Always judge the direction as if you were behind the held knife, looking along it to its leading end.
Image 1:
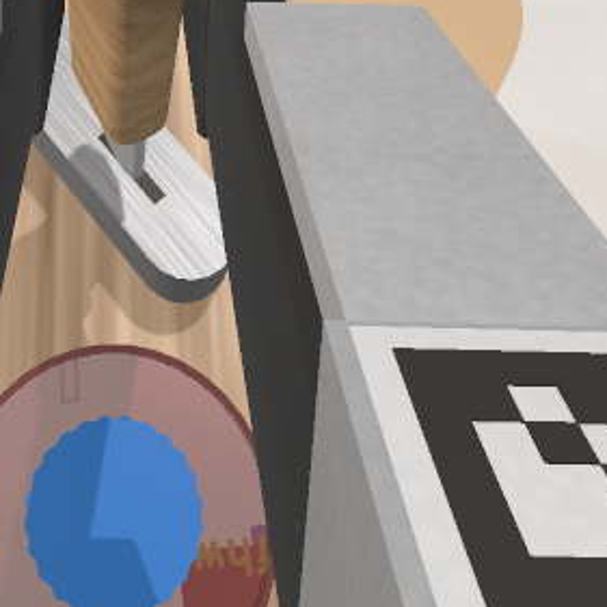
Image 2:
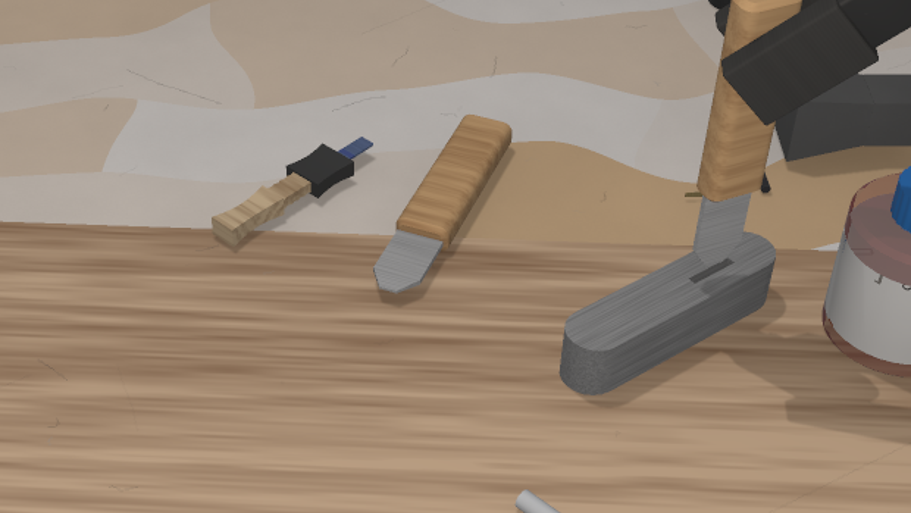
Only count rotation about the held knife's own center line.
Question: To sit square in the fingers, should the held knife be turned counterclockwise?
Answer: no

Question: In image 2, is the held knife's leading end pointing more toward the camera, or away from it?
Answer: away
